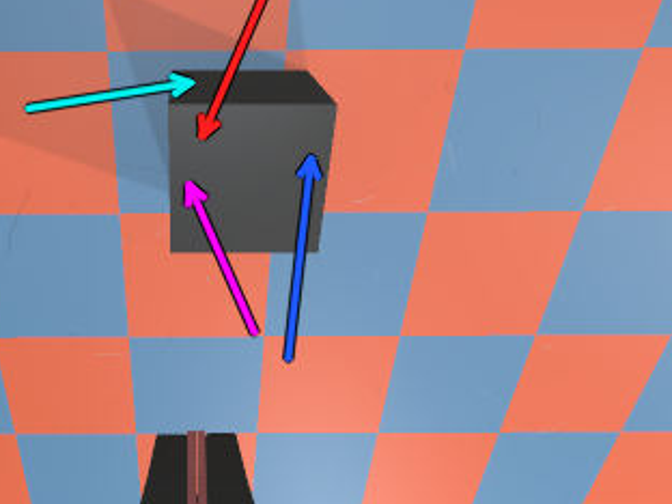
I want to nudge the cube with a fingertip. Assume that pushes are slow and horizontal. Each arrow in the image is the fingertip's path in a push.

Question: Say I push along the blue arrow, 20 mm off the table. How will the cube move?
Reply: It slides, and turns counterclockwise by about 40° (seen from above).
